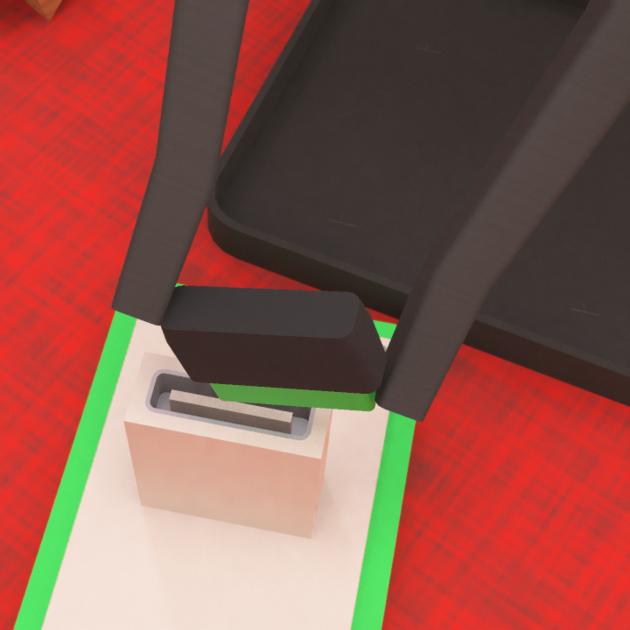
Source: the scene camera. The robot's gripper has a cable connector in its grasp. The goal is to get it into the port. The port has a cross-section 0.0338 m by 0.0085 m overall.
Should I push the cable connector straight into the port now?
Not yet. Swing the cable connector's upper end 17° right and 4° closer to the camera, pivoting on its bottom. Shift the cable connector 13.9 mm left and 4.3 mm farther from the camera. Then guide it straight in.
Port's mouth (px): [230, 404]
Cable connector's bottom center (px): [298, 389]
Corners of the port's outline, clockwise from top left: [158, 372], [312, 401], [305, 437], [148, 407]
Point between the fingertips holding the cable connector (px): [268, 359]
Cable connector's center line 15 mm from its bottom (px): [278, 350]
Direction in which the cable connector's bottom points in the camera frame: [0.25, 0.55, 0.80]
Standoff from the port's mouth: 15.8 mm
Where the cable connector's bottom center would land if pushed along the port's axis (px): [296, 423]
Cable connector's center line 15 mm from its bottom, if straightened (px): [301, 353]
